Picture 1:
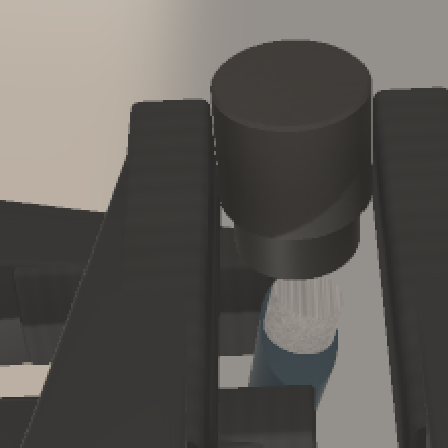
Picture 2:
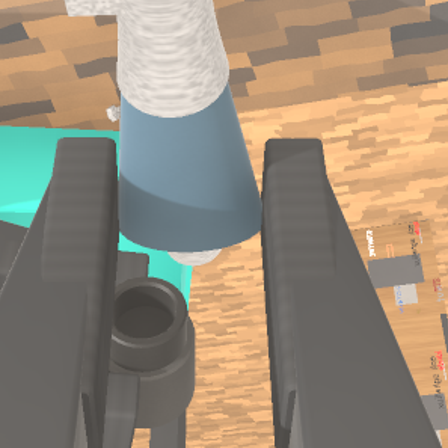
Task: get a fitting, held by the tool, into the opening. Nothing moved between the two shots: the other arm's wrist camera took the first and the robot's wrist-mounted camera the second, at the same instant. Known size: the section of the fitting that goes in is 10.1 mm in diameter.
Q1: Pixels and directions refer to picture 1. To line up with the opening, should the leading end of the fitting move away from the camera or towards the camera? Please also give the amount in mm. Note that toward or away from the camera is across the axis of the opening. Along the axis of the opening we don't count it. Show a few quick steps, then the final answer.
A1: Picture 1: tip at (308, 292), opening at (298, 239)
Picture 2: tip at (194, 239), opening at (143, 309)
Let g be the gap along the axis, d the offset away from picture 1's camera, and s the offset to the right in picture 1
s ≈ 1.0 mm
In picture 1 it looks 7.4 mm out along the axis: 0.75 g - 0.66 d = 7.4
In picture 2 it looks 9.0 mm across the axis (right is positive): 1.0 d + 0.09 s = 9.0
Solving: g = 17.7 mm, d = 8.9 mm
Final answer: 8.9 mm towards
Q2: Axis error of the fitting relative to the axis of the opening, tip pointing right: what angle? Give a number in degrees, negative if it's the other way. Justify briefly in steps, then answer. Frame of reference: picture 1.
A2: Tip at (308, 292)
10 mm back along its center line: (294, 347)
If it were straight, that would be at (310, 344)
The difference has a component of 16.8 px left
At about 7.06 px/mm, that's 16.8 / 7.06 = 2.4 mm
Its tail end leans asin(2.4 / 10) = 14° that way, so its tip points right
Final answer: 14
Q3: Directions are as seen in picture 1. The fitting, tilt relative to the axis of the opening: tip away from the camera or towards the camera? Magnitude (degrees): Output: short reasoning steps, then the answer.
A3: Tip at (308, 292)
10 mm back along its center line: (294, 347)
If it were straight, that would be at (310, 344)
The difference has a component of 3.2 px towards the camera
At about 5.19 px/mm, that's 3.2 / 5.19 = 0.6 mm
Its tail end leans asin(0.6 / 10) = 3° that way, so its tip points away from the camera
Final answer: 3 degrees away
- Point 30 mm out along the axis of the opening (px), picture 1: (306, 405)
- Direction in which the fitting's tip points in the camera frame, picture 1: [0.23, -0.86, -0.46]
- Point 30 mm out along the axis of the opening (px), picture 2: (138, 192)
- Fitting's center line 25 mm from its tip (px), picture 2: (184, 160)
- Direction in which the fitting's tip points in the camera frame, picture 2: [0.02, 0.59, 0.80]
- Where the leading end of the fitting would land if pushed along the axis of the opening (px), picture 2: (193, 305)
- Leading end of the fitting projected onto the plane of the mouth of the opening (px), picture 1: (304, 193)
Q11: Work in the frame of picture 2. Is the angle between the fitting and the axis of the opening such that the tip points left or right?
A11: Right
